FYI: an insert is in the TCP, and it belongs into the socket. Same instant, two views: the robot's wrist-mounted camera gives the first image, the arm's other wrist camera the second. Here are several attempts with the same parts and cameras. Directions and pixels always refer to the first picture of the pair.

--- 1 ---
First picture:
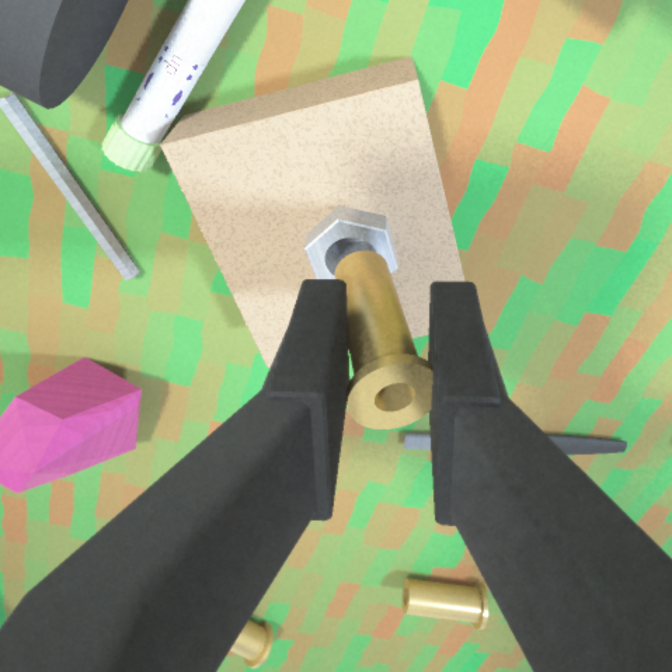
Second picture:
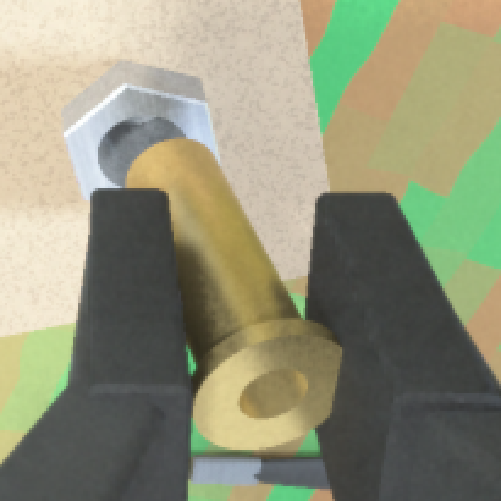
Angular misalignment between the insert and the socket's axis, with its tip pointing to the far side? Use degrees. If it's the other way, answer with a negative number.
-2
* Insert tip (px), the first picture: (361, 272)
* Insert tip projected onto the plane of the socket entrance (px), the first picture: (362, 248)
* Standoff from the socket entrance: 0.92 cm

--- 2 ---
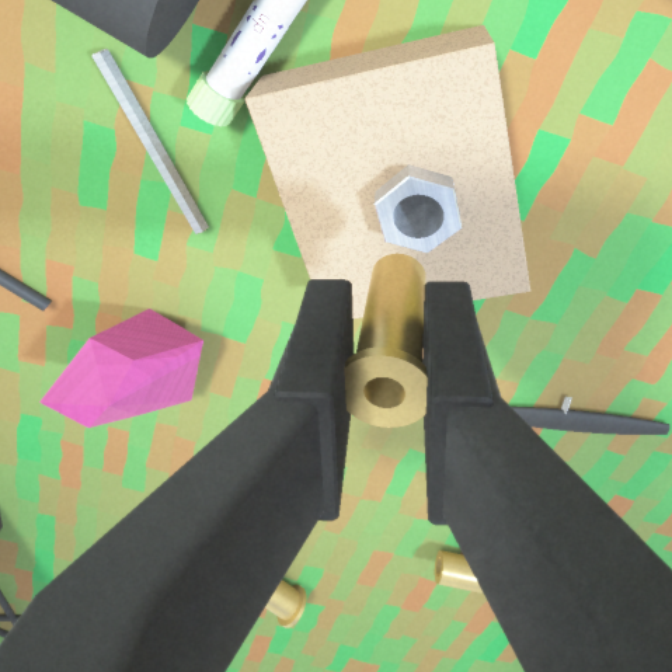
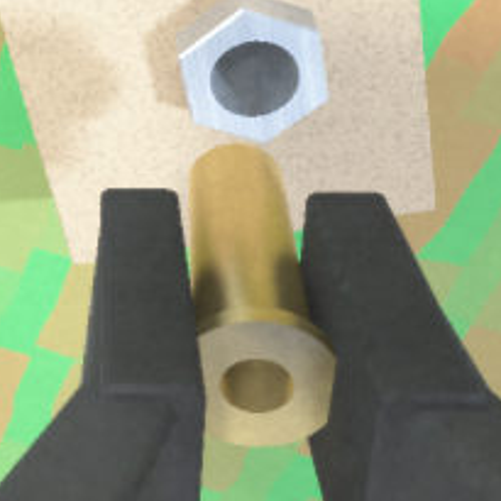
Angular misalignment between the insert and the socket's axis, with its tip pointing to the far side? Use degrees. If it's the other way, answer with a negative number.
+2
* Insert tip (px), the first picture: (398, 276)
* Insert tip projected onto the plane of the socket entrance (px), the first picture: (399, 230)
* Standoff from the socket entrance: 1.89 cm

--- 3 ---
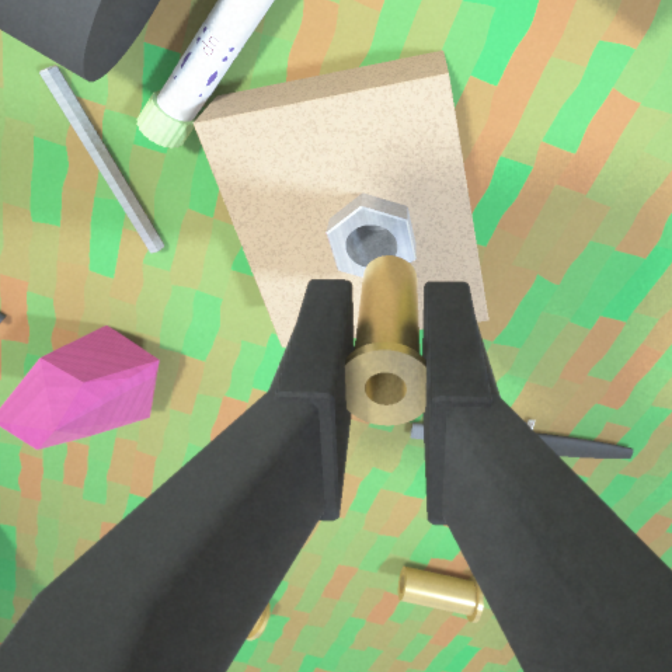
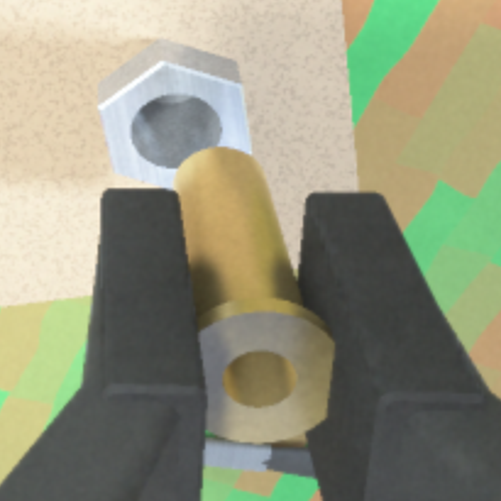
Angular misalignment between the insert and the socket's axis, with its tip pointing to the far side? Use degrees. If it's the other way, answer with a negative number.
+5
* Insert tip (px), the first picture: (389, 278)
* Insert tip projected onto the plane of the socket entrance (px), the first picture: (391, 248)
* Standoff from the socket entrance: 1.20 cm
